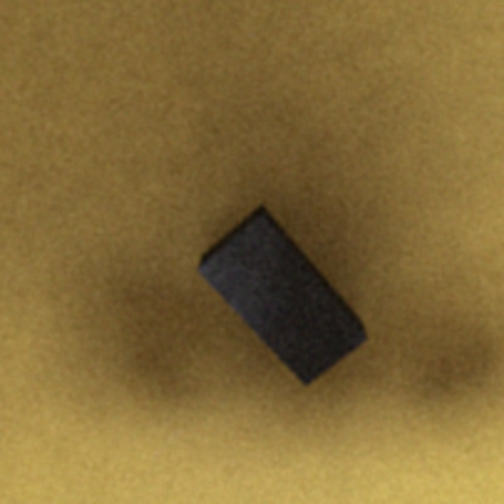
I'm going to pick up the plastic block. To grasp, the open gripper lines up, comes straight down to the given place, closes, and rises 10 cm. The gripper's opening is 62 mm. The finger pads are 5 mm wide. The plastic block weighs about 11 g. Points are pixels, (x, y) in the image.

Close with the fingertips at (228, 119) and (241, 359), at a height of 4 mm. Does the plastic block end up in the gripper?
No.
